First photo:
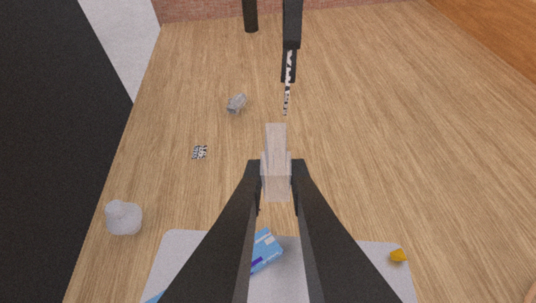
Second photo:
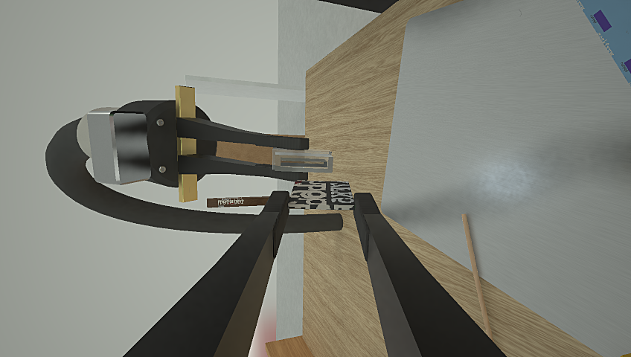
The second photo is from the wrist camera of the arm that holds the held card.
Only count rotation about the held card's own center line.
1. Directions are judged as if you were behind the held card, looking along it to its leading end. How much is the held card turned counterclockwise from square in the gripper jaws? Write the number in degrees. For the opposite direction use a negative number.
0
